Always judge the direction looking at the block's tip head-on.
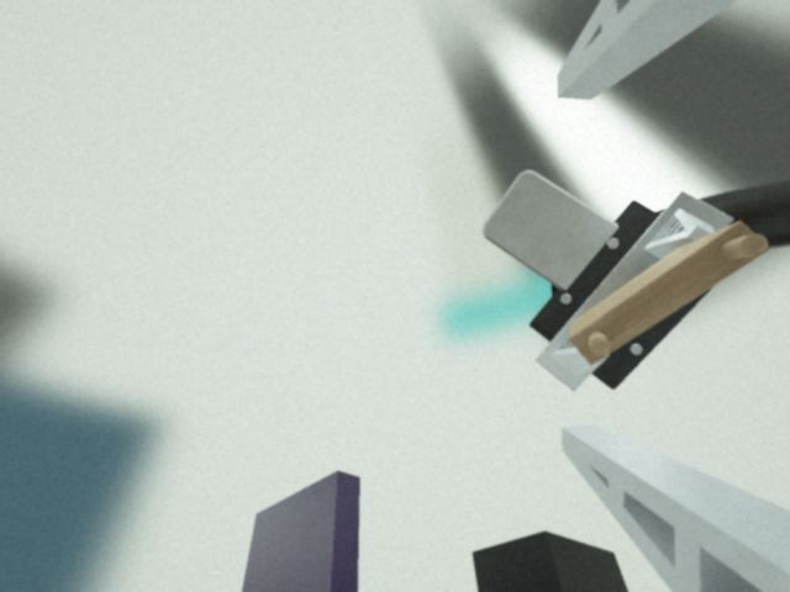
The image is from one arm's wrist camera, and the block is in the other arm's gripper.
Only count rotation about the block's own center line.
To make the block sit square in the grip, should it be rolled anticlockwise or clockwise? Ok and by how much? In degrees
14° anticlockwise
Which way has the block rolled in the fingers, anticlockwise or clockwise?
Clockwise
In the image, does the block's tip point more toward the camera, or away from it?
Toward
